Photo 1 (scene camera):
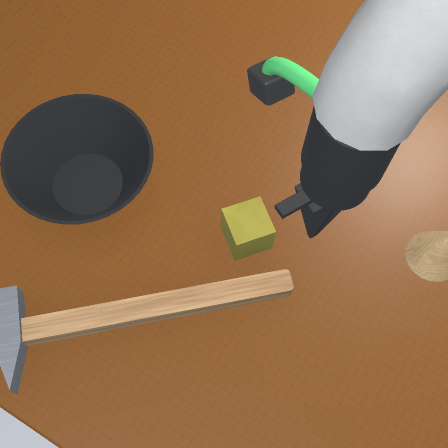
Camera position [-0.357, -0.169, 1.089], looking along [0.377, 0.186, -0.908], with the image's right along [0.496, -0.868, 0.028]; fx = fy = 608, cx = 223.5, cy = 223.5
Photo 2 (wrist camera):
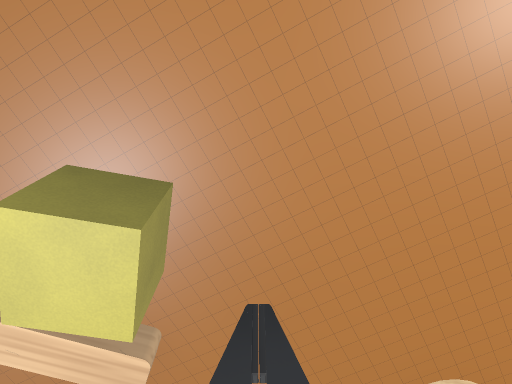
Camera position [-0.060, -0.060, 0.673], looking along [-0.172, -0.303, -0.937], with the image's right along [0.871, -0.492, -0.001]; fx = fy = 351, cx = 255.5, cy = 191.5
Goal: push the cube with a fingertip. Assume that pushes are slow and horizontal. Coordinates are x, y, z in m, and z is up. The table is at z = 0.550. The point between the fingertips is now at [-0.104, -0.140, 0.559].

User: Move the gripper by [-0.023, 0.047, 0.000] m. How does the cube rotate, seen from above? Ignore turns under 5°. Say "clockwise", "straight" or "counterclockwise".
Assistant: straight
